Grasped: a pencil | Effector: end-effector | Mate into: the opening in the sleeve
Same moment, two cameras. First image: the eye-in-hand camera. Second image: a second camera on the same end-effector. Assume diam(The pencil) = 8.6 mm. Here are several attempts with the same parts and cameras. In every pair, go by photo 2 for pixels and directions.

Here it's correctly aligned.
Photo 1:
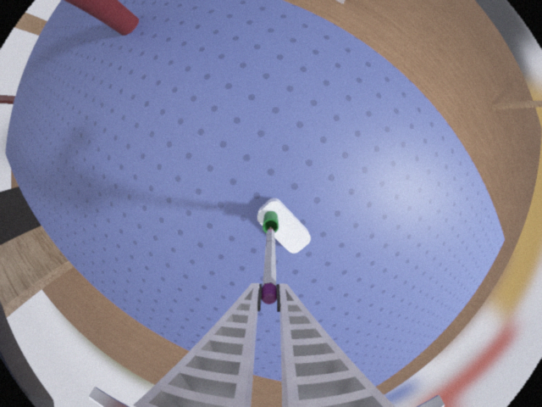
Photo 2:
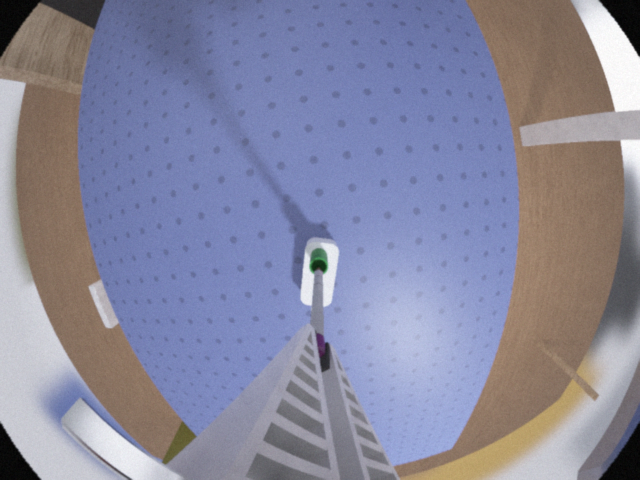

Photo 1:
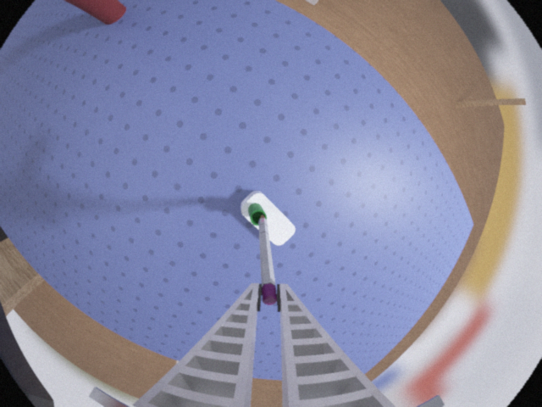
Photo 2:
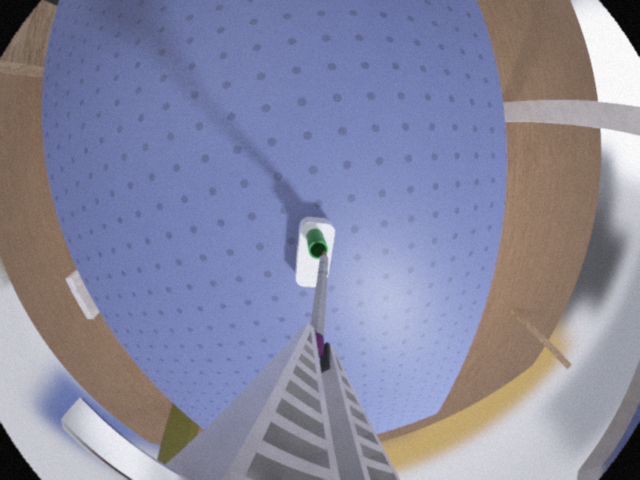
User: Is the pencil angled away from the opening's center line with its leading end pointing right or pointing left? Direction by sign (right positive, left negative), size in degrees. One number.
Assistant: 10

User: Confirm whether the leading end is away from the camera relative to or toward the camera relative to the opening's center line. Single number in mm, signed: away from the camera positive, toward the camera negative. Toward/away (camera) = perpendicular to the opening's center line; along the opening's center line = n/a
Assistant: 2

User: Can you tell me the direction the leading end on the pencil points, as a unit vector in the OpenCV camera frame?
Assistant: [0.06, -0.38, 0.92]

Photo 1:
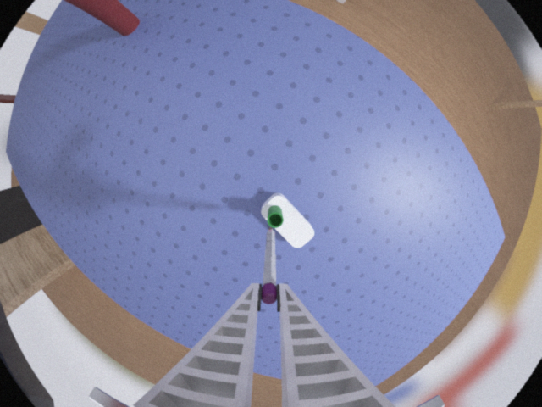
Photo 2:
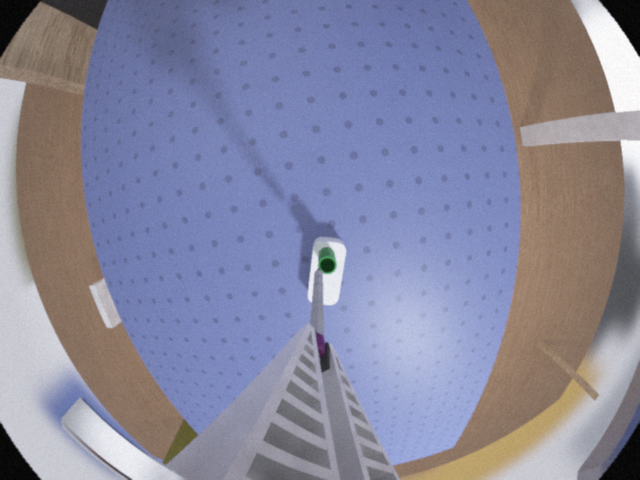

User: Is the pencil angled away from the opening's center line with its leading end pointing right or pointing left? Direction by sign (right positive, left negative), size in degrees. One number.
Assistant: 0

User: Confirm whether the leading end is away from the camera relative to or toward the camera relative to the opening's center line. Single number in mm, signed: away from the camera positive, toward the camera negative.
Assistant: 0

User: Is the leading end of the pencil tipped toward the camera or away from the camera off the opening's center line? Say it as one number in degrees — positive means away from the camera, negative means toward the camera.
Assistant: 0

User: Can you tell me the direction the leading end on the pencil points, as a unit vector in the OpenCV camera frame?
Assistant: [0.01, -0.23, 0.97]

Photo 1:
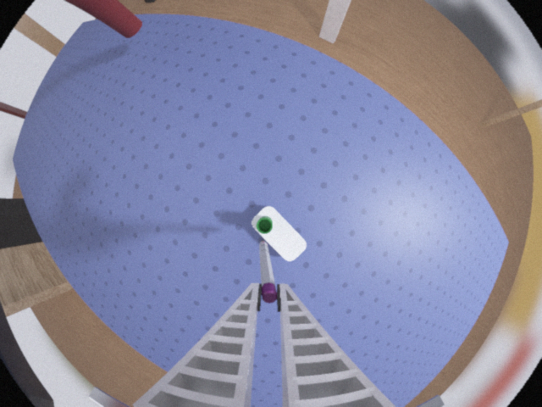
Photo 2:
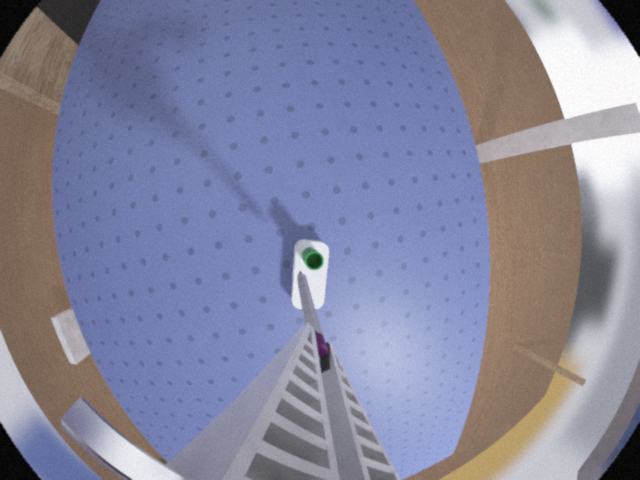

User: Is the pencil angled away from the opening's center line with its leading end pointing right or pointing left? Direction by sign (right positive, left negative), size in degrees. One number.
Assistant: 1

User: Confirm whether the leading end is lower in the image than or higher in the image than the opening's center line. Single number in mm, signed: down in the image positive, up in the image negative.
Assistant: 9

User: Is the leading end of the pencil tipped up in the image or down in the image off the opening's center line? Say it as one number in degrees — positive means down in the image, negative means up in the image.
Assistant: -7

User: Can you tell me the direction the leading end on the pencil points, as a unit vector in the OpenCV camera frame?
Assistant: [-0.15, -0.20, 0.97]
